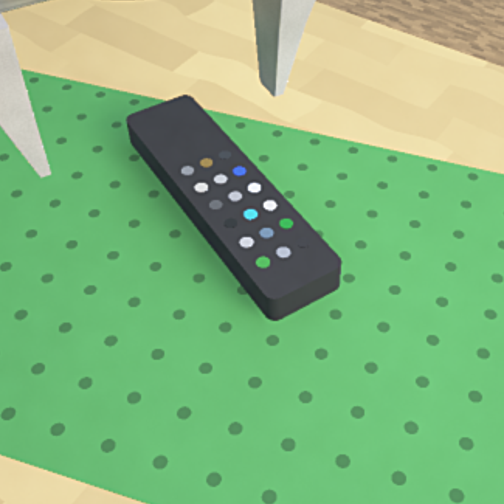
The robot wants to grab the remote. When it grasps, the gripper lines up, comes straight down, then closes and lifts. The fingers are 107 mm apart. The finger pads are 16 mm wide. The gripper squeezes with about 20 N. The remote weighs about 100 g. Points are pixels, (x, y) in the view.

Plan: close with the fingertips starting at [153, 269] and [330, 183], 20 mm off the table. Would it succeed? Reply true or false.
false
